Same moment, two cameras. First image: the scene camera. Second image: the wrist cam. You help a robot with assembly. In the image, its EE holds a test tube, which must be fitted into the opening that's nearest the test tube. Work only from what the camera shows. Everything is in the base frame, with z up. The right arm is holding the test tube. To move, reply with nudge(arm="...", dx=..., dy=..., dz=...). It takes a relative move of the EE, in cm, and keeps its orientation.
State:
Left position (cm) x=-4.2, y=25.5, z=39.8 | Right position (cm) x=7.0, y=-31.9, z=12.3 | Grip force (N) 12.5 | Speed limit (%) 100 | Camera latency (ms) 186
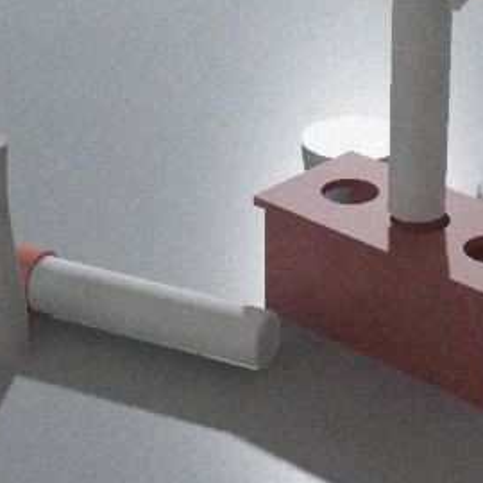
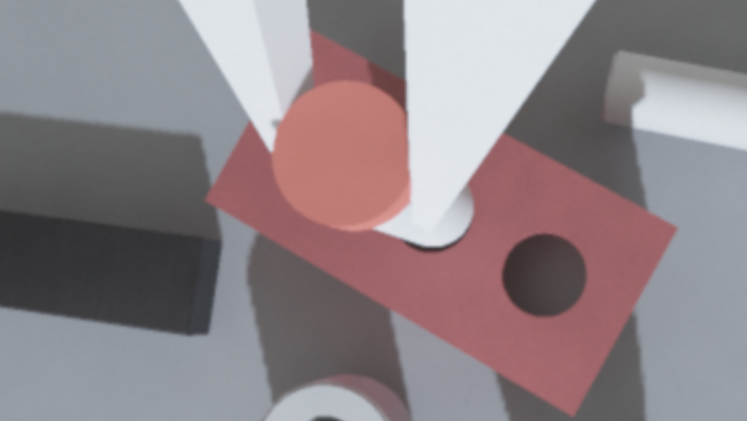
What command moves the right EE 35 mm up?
nudge(arm="right", dx=0.0, dy=0.0, dz=3.5)
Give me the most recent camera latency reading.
186 ms
